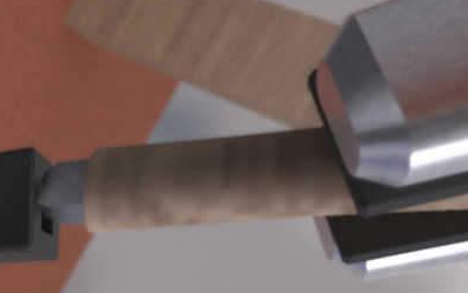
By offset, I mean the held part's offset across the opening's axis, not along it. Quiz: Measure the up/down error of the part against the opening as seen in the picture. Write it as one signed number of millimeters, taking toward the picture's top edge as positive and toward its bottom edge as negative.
+1.4 mm
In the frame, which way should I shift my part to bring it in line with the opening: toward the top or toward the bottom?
bottom
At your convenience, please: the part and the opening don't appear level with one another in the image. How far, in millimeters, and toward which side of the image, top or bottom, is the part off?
Toward the top, 1.4 mm
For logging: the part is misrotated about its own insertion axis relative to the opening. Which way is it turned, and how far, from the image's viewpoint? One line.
clockwise 20.0 degrees
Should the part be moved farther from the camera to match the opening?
Yes
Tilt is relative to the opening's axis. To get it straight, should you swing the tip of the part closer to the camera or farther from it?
closer
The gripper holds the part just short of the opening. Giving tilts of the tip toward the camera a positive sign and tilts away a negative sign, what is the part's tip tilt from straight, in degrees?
-4.0°
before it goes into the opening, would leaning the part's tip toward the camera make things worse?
no
